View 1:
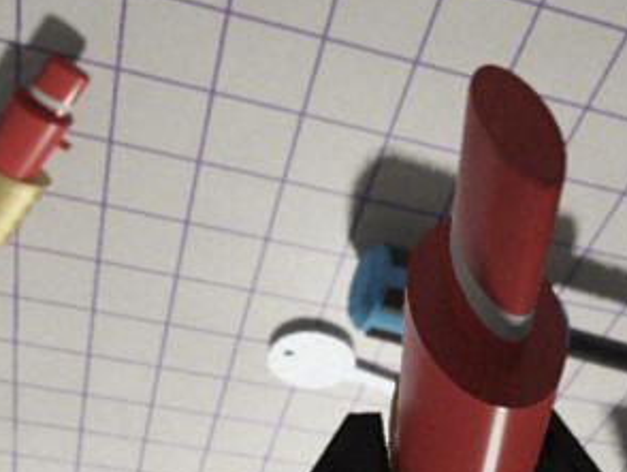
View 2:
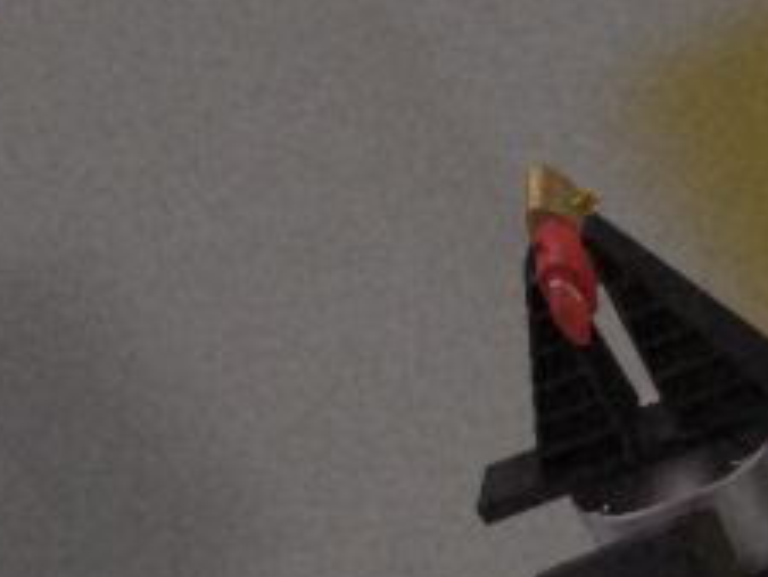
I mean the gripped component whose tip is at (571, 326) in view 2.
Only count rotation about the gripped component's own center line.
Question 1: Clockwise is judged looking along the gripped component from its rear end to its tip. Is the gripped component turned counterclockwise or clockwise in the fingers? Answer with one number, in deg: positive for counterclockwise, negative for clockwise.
-12
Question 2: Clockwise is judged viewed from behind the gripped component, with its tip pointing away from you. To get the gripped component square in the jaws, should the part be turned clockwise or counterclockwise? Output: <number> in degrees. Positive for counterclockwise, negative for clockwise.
12
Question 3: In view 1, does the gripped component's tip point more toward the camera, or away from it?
toward
